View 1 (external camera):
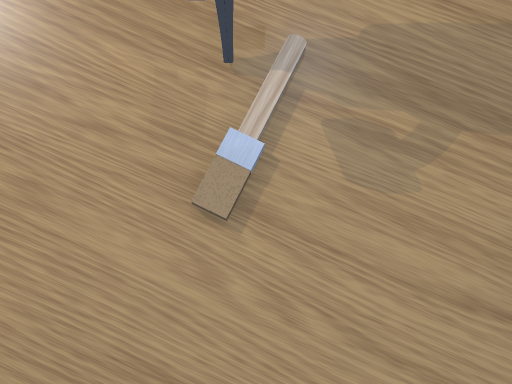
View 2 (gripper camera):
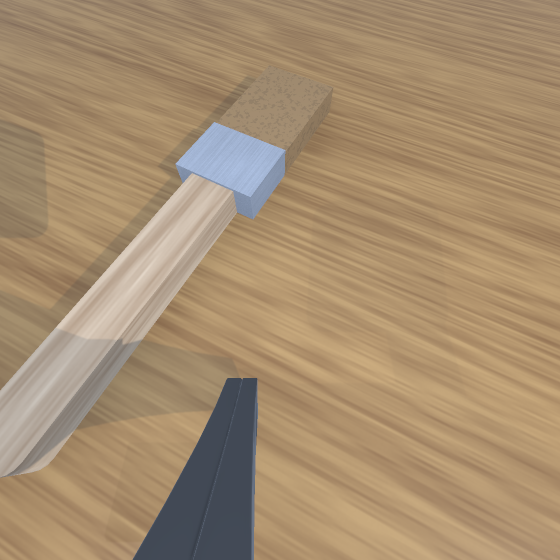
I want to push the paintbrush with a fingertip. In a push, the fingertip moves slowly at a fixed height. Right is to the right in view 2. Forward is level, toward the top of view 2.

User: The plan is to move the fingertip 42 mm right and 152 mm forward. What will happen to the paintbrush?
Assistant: It slides along with almost no turn.

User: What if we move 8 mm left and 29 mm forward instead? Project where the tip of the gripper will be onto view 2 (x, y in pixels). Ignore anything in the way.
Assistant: [223, 300]
